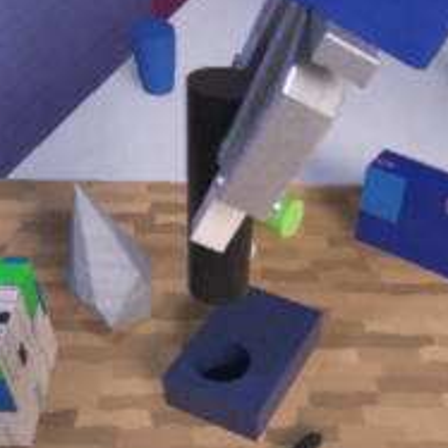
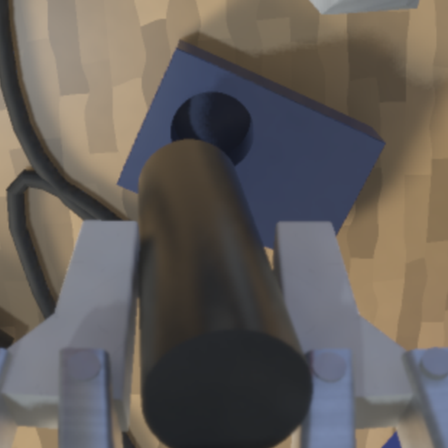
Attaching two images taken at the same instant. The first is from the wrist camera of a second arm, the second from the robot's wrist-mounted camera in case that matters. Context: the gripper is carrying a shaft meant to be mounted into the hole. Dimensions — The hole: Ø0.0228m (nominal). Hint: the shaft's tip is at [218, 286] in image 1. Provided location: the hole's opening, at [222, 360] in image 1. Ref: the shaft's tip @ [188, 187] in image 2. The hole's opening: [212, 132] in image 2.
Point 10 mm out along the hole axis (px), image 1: [222, 344]
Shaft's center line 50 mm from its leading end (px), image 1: [222, 149]
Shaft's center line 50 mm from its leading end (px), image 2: [212, 316]
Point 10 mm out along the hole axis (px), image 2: [212, 142]
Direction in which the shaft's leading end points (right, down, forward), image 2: [-0.12, -0.32, 0.94]
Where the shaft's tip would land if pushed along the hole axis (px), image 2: [193, 132]
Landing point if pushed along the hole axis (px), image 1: [221, 370]

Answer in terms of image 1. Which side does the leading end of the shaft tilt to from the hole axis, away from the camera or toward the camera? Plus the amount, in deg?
Toward, 5°

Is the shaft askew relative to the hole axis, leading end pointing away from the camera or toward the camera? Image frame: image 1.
Toward

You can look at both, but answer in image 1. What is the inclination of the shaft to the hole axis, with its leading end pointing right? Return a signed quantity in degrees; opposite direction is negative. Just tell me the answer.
-3

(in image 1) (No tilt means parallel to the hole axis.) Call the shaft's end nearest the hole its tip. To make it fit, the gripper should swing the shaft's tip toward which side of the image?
Right

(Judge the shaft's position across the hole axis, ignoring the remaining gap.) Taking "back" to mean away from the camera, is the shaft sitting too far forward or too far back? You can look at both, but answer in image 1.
too far forward

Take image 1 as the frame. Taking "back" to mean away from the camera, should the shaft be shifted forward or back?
back
